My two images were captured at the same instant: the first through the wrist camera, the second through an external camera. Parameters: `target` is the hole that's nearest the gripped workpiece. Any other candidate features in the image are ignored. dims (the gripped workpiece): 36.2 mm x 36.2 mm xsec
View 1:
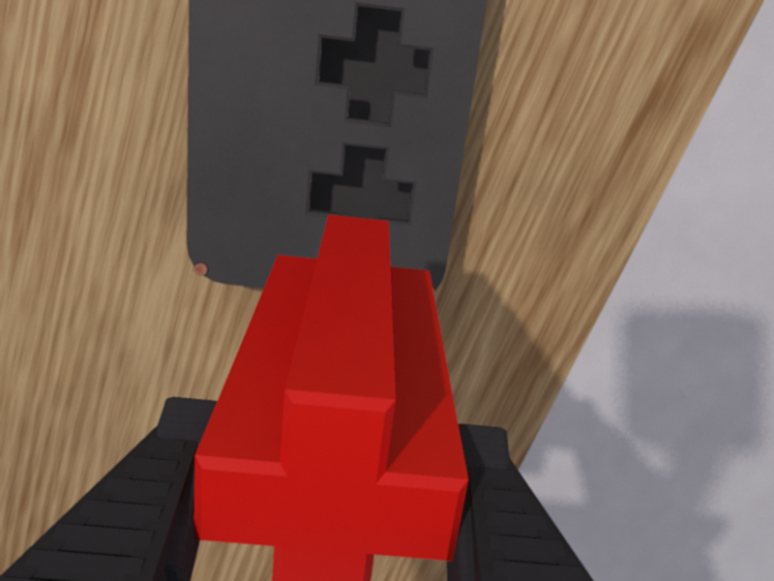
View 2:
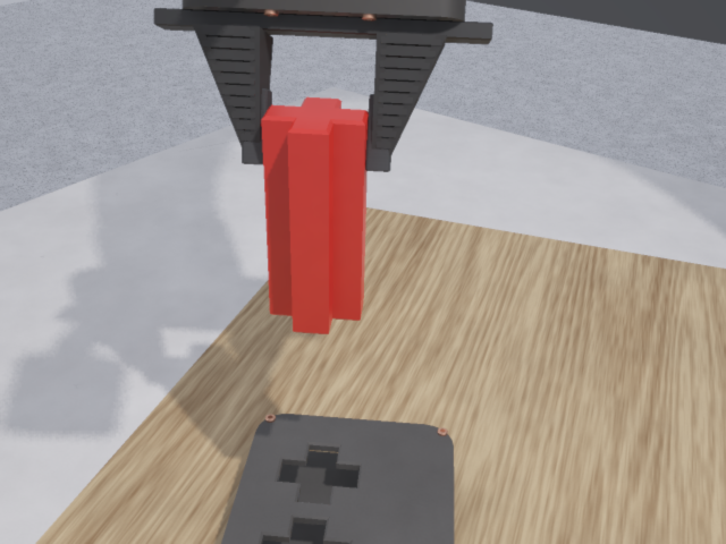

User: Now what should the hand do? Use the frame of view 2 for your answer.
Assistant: It's lined up and straight, so guide it straight in.
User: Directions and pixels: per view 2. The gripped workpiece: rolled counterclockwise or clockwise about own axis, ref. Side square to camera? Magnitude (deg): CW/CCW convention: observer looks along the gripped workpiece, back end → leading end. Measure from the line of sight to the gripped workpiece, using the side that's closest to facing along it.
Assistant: Clockwise, 8 deg
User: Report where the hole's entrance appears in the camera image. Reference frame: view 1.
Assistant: [360, 198]
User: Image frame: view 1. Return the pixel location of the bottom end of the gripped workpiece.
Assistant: [351, 288]
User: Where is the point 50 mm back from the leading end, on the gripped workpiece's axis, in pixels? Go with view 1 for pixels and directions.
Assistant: [340, 392]
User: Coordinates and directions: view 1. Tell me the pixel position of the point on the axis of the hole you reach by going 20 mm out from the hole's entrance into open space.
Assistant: [358, 213]
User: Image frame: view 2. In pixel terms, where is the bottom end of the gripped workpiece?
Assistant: [317, 310]
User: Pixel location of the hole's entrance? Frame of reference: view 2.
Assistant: [318, 471]
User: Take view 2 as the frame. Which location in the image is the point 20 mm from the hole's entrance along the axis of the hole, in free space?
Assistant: [318, 438]
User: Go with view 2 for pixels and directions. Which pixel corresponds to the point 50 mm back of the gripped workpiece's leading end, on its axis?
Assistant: [316, 197]
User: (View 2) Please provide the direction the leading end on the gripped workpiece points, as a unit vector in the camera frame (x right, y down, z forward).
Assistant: [-0.02, 0.87, 0.50]
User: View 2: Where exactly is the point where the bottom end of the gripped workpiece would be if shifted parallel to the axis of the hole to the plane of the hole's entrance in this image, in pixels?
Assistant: [318, 471]
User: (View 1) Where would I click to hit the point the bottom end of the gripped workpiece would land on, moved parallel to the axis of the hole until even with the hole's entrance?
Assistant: [360, 198]
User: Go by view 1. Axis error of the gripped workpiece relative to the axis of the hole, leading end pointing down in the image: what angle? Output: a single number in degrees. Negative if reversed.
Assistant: 0
